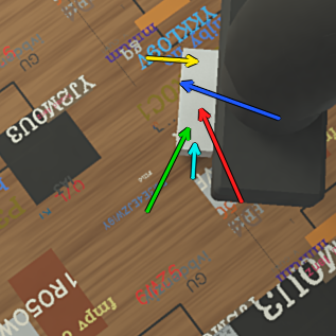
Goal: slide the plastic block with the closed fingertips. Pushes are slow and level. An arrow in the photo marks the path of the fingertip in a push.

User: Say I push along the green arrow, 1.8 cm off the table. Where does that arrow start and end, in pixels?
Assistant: From [147, 211] to [188, 129]

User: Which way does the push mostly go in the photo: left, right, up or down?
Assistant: up

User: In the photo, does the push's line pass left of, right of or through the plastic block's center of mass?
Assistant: Through it

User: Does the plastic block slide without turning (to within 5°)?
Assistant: Yes
